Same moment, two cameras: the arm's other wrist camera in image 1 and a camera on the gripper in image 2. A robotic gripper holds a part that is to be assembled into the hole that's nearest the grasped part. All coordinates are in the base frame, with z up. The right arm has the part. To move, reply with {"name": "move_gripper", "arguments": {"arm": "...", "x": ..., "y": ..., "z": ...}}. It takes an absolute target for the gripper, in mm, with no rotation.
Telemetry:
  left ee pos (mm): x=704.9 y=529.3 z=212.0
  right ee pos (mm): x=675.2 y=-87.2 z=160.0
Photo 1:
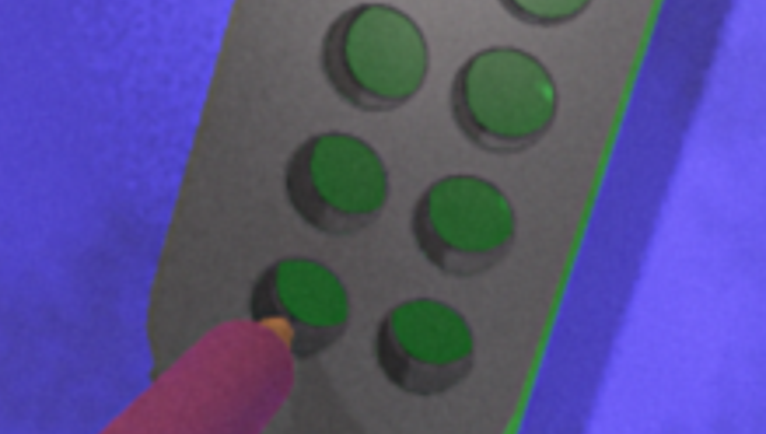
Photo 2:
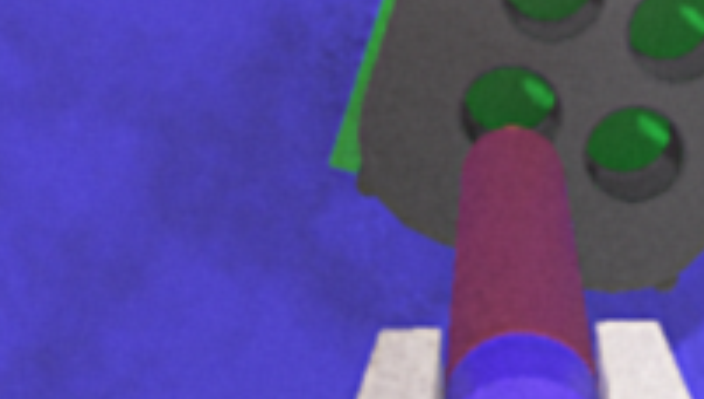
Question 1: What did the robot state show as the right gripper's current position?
x=675.2 y=-87.2 z=160.0

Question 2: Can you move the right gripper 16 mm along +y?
{"name": "move_gripper", "arguments": {"arm": "right", "x": 675.2, "y": -71.2, "z": 160.0}}
